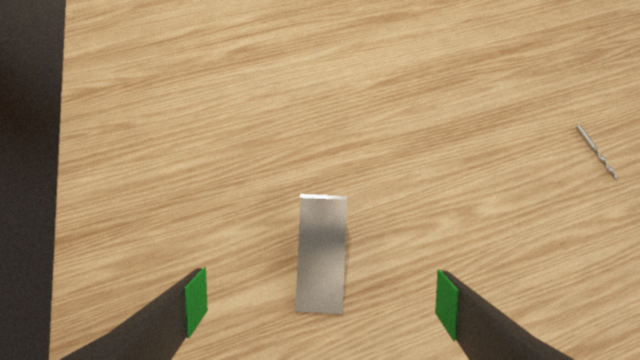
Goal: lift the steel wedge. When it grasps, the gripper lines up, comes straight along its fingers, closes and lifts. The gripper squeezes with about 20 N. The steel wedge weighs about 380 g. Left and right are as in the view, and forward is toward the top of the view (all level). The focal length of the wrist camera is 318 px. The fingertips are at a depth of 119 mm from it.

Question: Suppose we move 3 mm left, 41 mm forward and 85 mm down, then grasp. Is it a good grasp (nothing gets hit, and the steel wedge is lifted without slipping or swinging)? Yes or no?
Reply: No
